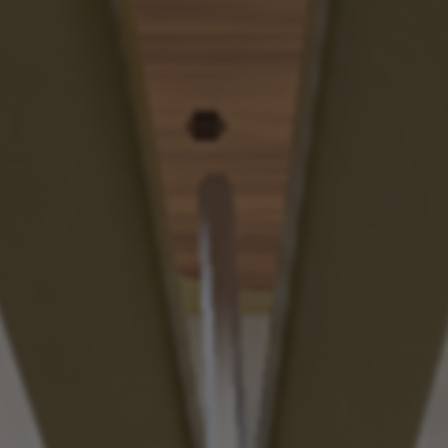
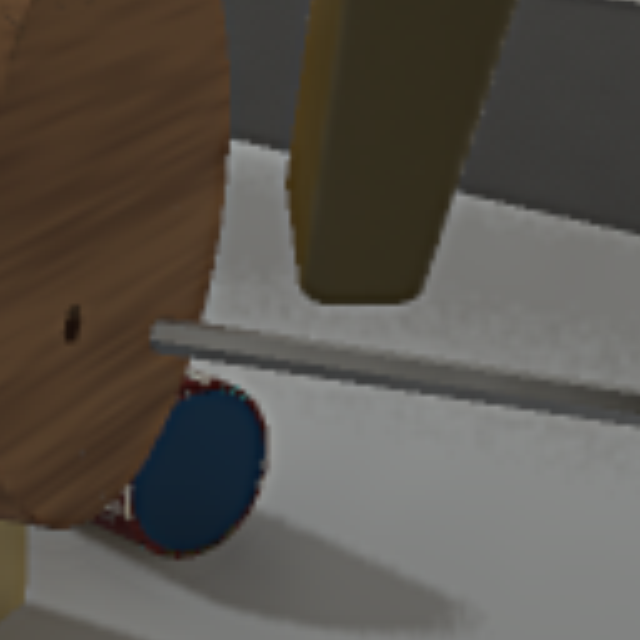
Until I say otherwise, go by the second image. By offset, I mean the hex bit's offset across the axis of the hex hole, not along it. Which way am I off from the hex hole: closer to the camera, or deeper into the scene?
Deeper into the scene.
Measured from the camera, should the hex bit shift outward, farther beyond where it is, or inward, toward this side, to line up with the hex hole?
Inward
